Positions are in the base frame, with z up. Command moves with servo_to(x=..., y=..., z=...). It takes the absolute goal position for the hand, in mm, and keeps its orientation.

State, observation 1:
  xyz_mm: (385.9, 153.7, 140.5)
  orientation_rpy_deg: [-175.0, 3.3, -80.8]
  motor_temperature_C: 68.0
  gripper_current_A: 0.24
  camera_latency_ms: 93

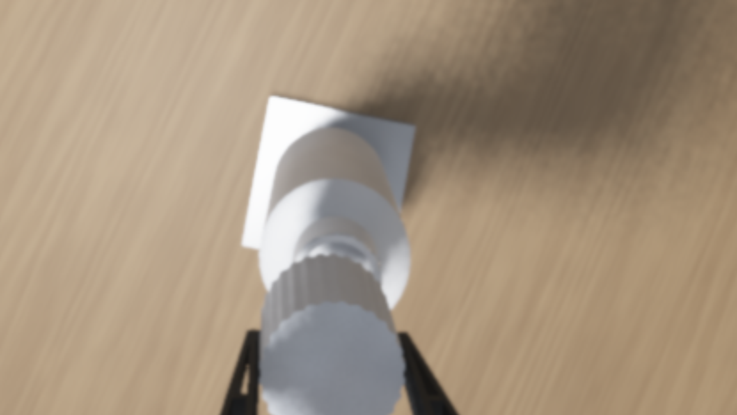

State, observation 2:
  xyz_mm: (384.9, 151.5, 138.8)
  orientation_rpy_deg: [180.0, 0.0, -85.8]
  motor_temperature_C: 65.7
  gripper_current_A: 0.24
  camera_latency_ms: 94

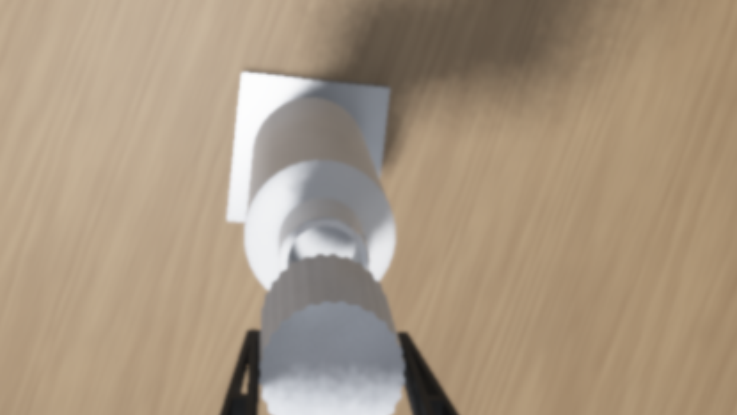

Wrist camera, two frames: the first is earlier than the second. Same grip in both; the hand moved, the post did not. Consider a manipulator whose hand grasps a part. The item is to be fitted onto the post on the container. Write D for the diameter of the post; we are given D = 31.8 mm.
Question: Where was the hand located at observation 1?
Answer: (385.9, 153.7, 140.5)
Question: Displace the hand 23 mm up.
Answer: servo_to(x=384.9, y=151.5, z=161.8)
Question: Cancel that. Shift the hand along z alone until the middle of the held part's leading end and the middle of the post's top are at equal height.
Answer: servo_to(x=384.9, y=151.5, z=95.3)
